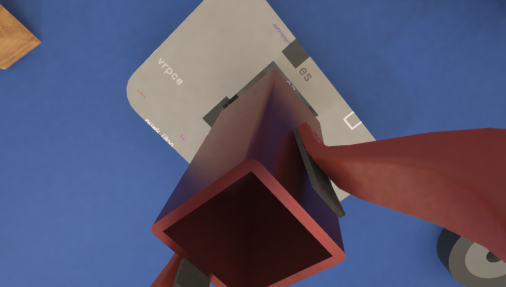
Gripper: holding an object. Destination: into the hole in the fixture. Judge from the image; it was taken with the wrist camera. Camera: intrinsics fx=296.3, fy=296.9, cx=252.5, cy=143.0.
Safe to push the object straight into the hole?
Not yet. Swing the object's tail end 6° right and 7° up in the image, pivoting on its leading end. Then slide it straight in.

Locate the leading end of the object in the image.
(269,119)

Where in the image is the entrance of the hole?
(269,112)

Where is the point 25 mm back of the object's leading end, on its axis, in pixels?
(264,149)

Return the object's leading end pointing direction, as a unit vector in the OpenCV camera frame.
[0.12, -0.45, 0.88]

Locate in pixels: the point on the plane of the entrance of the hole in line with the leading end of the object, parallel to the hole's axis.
(268,112)

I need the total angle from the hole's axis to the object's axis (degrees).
9
